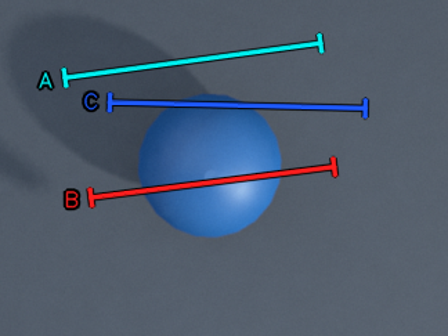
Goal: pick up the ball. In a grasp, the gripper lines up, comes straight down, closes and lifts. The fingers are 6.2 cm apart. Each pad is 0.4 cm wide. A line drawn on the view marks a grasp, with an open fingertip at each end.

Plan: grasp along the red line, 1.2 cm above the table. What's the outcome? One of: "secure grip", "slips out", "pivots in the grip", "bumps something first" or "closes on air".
secure grip
